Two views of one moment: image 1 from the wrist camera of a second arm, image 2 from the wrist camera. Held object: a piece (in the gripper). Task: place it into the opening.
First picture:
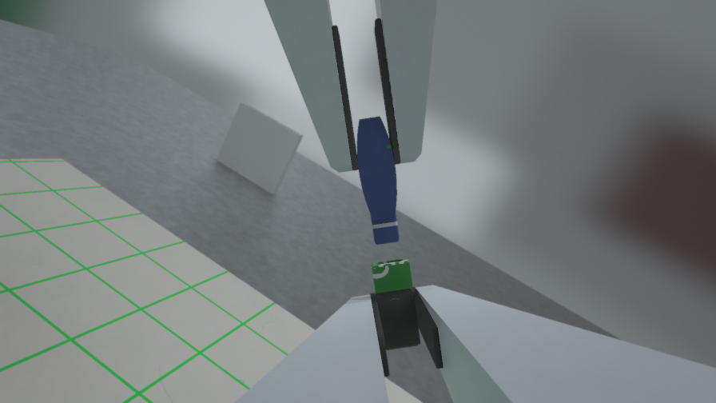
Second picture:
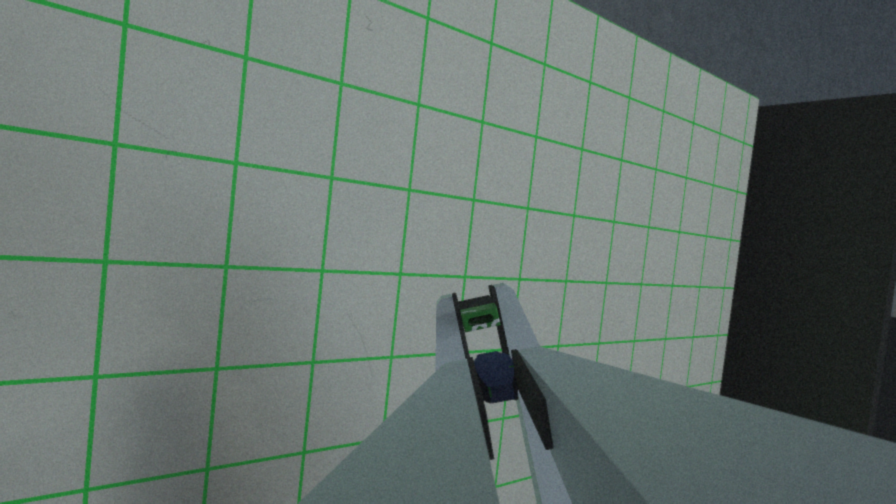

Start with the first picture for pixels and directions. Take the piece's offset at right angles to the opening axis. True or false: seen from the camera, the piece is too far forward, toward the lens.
True

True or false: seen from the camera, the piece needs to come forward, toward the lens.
False

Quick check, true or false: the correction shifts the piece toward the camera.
False
